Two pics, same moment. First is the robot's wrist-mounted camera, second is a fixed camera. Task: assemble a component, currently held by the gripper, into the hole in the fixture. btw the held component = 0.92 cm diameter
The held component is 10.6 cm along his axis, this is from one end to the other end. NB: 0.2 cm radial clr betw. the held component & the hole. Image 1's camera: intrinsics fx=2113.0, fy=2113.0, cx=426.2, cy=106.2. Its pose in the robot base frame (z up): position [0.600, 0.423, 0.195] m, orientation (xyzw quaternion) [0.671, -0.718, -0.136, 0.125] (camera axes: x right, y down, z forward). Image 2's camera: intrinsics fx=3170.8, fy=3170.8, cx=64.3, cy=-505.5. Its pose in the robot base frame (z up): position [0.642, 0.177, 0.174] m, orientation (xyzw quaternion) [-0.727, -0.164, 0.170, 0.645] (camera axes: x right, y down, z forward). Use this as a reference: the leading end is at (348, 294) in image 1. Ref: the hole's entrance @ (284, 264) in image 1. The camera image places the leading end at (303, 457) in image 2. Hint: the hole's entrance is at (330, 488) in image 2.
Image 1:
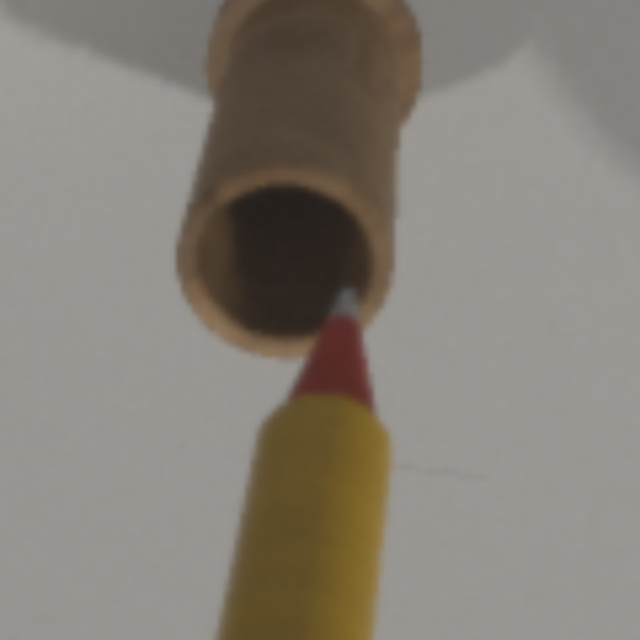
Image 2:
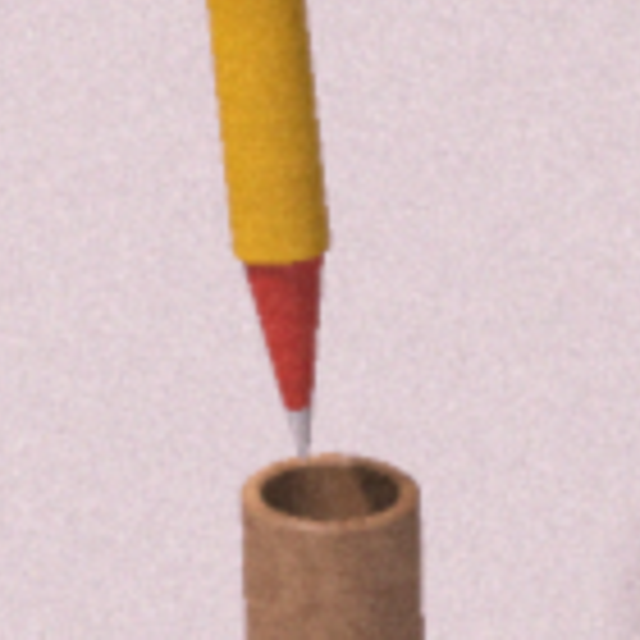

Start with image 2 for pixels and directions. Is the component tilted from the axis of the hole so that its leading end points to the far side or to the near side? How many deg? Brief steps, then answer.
If it were straight, the component would be seen about 67° from end-on
It's seen about 72° from end-on
Its back end leans 72 - 67 = 5° to the far side, so its leading end points to the near side
Answer: Near side, 5°

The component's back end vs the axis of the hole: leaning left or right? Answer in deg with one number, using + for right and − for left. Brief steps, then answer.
Leading end at (303, 457)
30 mm back along its center line: (270, 134)
If it were straight, that would be at (294, 141)
The difference has a component of 24.7 px left
At about 10.95 px/mm, that's 24.7 / 10.95 = 2.3 mm
Its back end leans asin(2.3 / 30) = 4° that way, so its leading end points right
Answer: -4

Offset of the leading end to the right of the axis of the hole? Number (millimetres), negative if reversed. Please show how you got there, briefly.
Leading end at (303, 457), hole at (330, 488)
Gap along the axis ≈ 4.9 mm
Pushed straight in, it lands at (305, 509)
Its miss has a component of 25.8 px left
Scale that way ≈ 10.79 px/mm
Offset = 25.8 / 10.79 = 2.4 mm
Answer: -2.4

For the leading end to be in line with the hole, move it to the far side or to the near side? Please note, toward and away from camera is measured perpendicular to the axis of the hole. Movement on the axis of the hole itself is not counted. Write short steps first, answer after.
Image 2: leading end at (303, 457), hole at (330, 488)
Image 1: leading end at (348, 294), hole at (284, 264)
Let g be the gap along the axis, d the offset away from image 2's camera, and s the offset to the right in image 2
s ≈ -2.4 mm
In image 2 it looks 2.7 mm out along the axis: 0.91 g + 0.4 d = 2.7
In image 1 it looks 5.0 mm across the axis (right is positive): -0.8 d - 0.59 s = 5.0
Solving: g = 4.9 mm, d = -4.5 mm
Answer: Far side
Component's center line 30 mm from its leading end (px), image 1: (308, 553)
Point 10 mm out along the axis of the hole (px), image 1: (275, 324)
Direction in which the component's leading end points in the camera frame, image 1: [0.05, -0.46, 0.89]
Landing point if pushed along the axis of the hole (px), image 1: (350, 265)

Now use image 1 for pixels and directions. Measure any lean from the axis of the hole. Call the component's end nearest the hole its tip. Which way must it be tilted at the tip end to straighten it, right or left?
left
